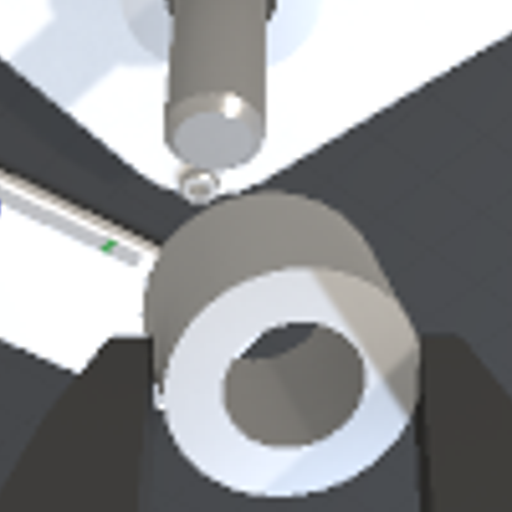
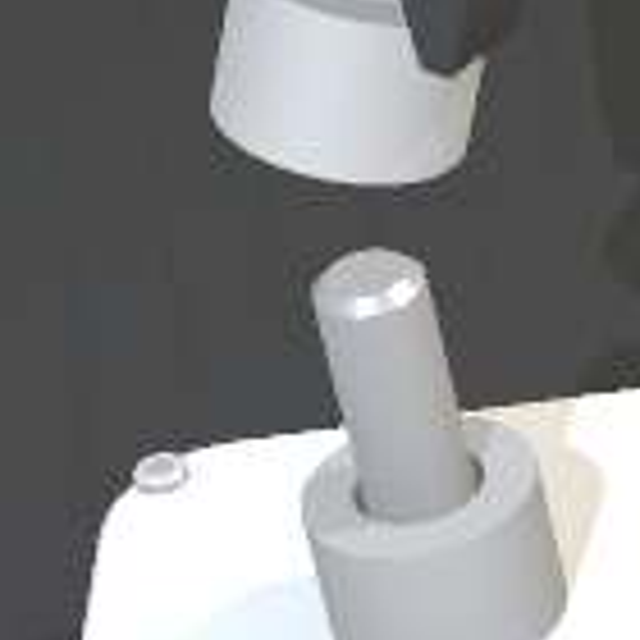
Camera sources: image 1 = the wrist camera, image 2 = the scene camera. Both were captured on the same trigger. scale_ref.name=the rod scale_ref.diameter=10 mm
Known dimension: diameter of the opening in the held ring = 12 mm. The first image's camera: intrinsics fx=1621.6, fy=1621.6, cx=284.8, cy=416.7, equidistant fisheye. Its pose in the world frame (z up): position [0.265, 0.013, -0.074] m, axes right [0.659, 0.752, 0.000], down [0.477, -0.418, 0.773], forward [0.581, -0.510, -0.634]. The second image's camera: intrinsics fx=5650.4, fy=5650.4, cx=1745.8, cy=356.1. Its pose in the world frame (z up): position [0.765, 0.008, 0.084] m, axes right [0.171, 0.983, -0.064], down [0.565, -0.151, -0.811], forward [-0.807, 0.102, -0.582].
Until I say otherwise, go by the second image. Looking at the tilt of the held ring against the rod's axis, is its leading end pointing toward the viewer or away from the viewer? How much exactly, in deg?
Toward, 3.2°

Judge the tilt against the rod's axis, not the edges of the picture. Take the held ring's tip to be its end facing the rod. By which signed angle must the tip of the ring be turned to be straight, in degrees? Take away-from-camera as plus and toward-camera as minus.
+3.2°

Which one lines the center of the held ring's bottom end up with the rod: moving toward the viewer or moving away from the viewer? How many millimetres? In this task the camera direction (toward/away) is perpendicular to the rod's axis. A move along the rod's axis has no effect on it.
Away, 5 mm

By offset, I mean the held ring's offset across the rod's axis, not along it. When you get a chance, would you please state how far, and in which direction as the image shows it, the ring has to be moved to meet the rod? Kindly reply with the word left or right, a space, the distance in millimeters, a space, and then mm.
left 1 mm

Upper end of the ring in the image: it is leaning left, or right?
right
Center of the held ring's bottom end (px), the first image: (261, 301)
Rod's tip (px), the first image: (213, 141)
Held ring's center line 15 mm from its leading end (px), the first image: (294, 386)
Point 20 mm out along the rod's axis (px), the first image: (206, 290)
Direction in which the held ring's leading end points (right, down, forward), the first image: [-0.19, -0.52, 0.83]
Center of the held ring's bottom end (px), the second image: (338, 127)
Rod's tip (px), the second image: (365, 273)
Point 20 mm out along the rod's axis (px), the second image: (317, 83)
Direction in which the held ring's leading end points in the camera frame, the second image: [-0.27, 0.87, 0.42]
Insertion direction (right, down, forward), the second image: [0.06, 0.81, 0.58]
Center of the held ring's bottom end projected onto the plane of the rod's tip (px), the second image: (382, 304)
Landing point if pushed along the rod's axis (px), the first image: (263, 163)

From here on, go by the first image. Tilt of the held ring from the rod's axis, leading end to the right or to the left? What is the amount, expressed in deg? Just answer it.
Left, 10.3°

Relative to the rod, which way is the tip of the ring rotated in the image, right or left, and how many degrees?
Left, 10.3 degrees
